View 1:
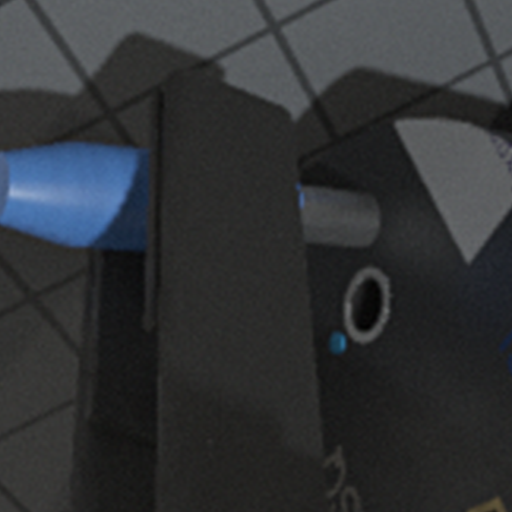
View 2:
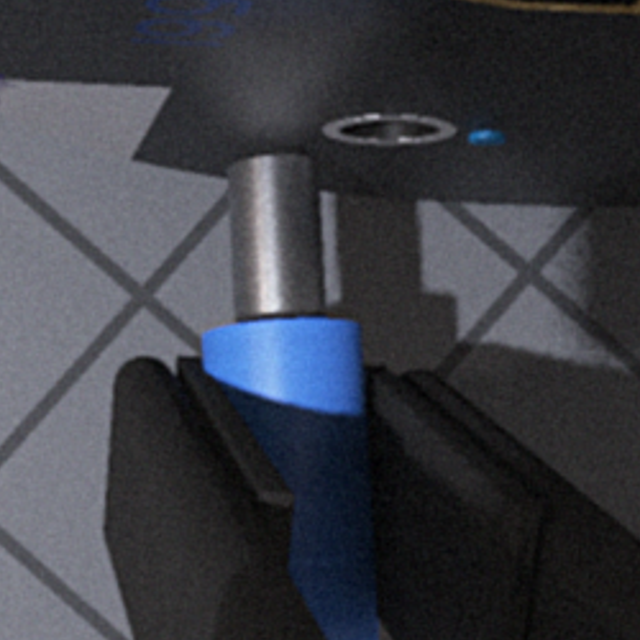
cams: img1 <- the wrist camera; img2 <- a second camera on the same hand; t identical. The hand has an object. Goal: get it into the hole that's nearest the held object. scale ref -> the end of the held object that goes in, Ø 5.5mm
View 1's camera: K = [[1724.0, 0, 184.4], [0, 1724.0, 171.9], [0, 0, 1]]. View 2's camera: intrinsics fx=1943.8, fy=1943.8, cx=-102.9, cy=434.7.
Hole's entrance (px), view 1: [366, 304]
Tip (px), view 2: [272, 152]
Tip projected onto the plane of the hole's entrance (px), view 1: [373, 220]
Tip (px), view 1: [370, 220]
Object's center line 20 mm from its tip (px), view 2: [289, 480]
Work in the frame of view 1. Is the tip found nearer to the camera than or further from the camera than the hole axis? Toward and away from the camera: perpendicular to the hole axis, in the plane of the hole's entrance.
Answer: Further
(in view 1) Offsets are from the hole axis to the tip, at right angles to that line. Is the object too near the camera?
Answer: No
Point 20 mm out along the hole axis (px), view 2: [376, 476]
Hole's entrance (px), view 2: [389, 130]
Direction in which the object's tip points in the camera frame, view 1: [0.88, 0.09, 0.46]
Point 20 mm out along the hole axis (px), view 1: [192, 274]
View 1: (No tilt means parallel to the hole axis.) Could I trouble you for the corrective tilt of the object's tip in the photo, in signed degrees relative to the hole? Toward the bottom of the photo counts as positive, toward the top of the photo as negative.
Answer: +5°
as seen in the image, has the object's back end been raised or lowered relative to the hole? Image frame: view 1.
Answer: it's been lowered.
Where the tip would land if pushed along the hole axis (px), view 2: [272, 147]
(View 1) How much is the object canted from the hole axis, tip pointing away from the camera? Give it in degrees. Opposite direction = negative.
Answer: -1
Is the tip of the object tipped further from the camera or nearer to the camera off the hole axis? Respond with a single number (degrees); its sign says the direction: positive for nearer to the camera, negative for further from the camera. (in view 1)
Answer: +1
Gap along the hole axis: 0 mm
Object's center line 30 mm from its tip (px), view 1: [98, 196]
